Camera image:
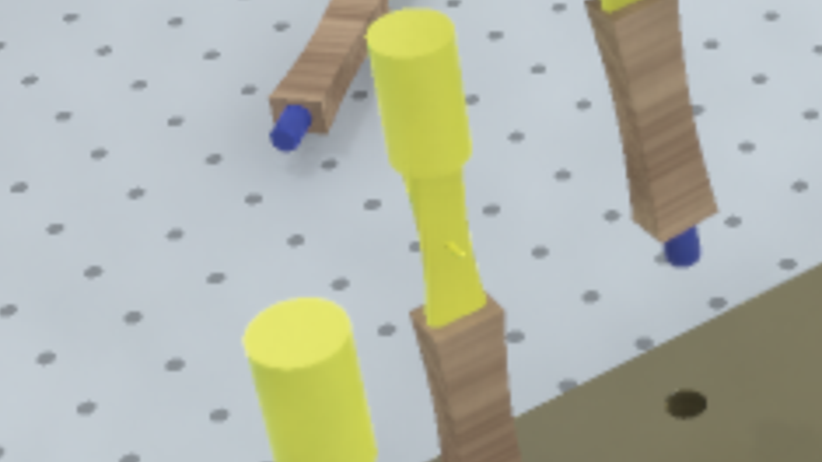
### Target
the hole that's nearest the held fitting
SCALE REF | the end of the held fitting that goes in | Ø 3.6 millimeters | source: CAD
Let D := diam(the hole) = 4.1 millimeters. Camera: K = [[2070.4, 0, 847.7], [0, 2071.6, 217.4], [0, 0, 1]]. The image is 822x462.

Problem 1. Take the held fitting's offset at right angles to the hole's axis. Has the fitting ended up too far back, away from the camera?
Yes
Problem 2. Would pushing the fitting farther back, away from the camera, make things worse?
Yes
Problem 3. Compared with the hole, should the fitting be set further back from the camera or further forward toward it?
Further forward
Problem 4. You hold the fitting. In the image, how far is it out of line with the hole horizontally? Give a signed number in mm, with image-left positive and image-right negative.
-0.9 mm
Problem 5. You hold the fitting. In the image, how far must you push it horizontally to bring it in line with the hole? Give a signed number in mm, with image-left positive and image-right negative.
+0.9 mm
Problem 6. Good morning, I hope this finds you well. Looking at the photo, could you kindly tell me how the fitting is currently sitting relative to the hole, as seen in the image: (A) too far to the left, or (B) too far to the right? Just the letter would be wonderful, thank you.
B
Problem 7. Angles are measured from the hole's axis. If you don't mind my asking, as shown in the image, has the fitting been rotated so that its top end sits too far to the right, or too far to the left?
Its top end sits 6° too far to the left.
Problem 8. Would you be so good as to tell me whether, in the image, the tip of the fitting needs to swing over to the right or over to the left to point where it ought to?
It needs to swing 6° over to the left.
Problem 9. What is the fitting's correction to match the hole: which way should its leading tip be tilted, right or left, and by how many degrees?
Left, 6 degrees
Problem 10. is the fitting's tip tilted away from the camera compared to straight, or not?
no
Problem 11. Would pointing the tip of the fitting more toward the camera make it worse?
Yes
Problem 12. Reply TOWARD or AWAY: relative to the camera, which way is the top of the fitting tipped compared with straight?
AWAY
